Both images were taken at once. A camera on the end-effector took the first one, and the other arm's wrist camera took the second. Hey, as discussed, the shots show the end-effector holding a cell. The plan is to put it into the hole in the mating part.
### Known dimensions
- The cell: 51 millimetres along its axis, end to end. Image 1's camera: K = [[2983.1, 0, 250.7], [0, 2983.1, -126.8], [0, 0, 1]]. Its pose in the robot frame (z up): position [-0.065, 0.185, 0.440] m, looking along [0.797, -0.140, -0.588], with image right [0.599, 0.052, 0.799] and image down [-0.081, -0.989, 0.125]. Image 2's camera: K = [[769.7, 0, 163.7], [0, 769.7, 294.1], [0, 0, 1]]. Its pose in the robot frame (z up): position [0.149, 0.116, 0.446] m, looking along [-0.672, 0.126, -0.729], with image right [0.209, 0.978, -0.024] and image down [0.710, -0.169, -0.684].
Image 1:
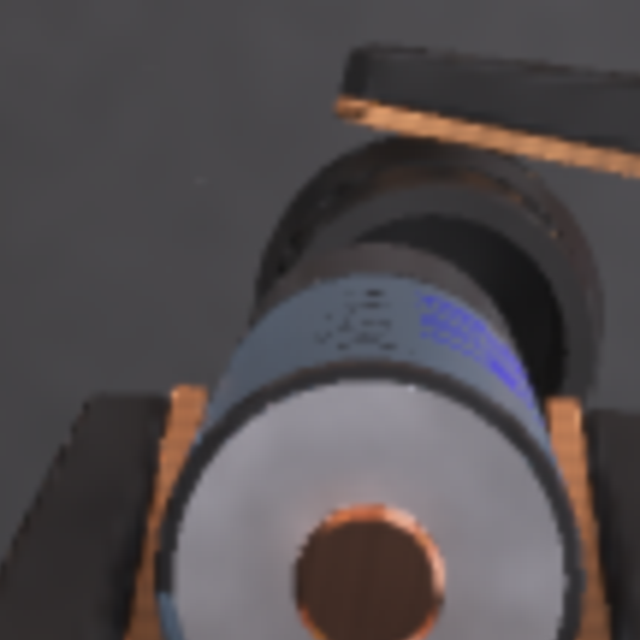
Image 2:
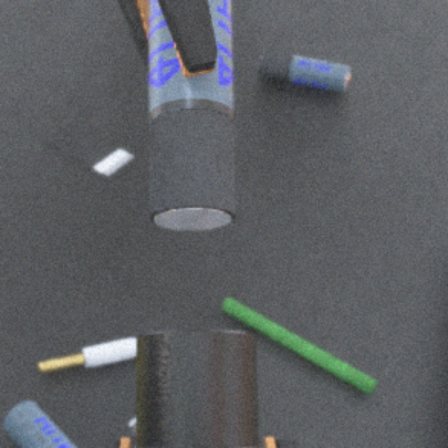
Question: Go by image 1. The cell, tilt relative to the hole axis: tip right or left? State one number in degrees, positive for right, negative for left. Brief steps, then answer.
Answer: Tip at x=376, y=387
50 mm back along its center line: x=368, y=577
If it were straight, that would be at x=372, y=578
The difference has a component of 3.2 px left
At about 30.38 px/mm, that's 3.2 / 30.38 = 0.1 mm
Its back end leans asin(0.1 / 50) = 0° that way
So: 0
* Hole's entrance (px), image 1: x=433, y=348
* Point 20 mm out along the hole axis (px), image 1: x=439, y=394
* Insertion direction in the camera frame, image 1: [0.04, 0.05, 1.00]
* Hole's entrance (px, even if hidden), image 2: x=196, y=336
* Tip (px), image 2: x=192, y=220
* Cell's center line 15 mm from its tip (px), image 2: x=191, y=134
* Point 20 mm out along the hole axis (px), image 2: x=194, y=214
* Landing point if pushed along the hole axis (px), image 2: x=194, y=339
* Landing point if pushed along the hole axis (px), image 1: x=377, y=342
